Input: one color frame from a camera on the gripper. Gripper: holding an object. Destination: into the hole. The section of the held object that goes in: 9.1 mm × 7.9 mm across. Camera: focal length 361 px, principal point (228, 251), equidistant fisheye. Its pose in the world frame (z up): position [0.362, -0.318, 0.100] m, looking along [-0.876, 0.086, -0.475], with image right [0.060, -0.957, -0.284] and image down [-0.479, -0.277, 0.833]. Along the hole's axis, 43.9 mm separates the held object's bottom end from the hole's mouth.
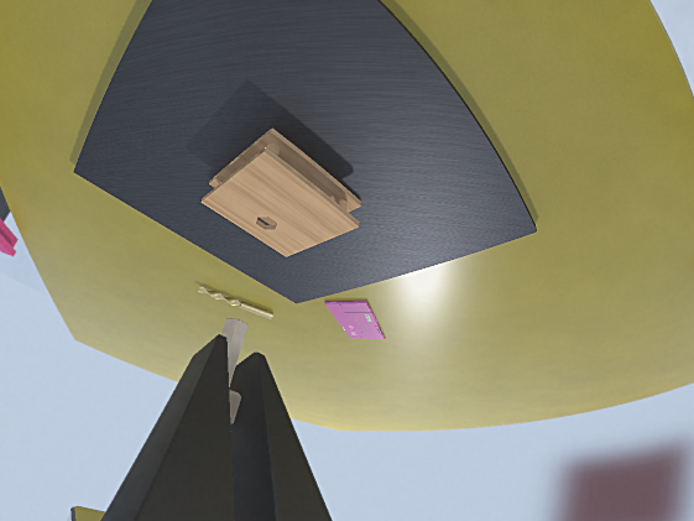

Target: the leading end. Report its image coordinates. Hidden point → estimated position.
(237, 322)

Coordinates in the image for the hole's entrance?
(266, 223)

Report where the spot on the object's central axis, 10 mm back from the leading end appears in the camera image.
(228, 348)

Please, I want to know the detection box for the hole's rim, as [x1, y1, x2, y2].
[256, 216, 277, 229]

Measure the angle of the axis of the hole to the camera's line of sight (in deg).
55.5

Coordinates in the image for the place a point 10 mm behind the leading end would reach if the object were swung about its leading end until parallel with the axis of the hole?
(228, 348)

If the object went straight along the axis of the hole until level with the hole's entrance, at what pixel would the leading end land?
(266, 223)

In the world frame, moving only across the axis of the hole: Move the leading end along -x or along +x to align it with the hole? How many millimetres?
0.1 mm +x

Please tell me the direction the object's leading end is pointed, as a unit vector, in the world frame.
[0.00, 0.00, -1.00]

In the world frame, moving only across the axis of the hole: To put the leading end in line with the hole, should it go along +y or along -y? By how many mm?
0.0 mm

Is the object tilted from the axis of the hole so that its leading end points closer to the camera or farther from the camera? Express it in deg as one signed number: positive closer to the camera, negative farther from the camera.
0.2

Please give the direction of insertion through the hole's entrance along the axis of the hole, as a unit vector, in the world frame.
[0.00, 0.00, -1.00]

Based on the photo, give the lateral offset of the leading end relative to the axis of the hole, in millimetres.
0.1

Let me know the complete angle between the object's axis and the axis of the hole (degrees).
0.2
